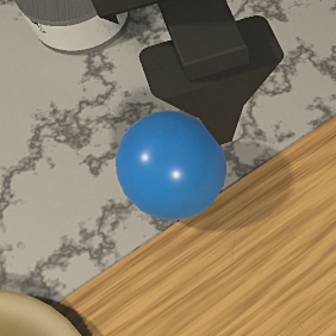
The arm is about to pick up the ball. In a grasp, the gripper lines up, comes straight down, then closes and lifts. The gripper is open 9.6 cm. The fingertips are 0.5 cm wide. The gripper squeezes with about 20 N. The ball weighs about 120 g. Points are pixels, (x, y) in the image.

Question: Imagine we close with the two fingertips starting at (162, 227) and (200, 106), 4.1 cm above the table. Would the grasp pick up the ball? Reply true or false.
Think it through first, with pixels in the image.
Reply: Way in: clear.
The fingers overlap it by 3.2 cm from their tips.
Width at the pads: 7.0 cm
Once gripped, the pads press on it about 15° from head-on.
Weight: about 120 g
Center of mass: (172, 166), 0.7 cm horizontally from the middle of where it's gripped
The pads can hold that.
Answer: true
